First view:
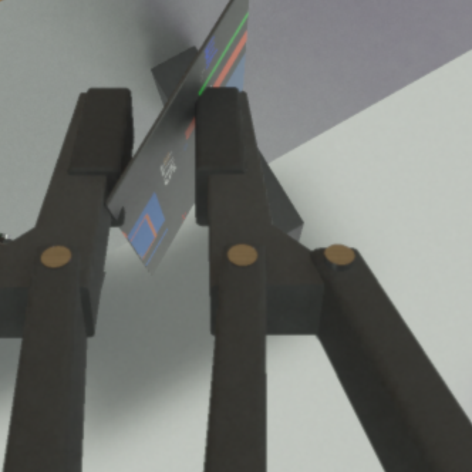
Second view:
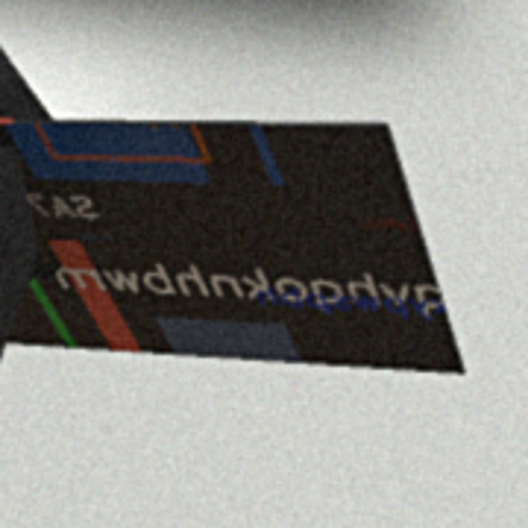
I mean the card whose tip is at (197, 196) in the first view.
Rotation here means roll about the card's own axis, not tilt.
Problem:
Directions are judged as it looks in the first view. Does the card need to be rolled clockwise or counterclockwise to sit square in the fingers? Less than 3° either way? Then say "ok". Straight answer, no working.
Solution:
Counterclockwise
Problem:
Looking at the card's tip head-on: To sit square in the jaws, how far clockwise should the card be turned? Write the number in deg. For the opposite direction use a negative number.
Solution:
+30
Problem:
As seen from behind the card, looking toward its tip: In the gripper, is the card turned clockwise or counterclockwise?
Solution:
Clockwise
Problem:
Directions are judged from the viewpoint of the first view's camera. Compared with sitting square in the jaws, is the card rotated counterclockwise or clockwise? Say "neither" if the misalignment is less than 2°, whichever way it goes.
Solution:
Clockwise
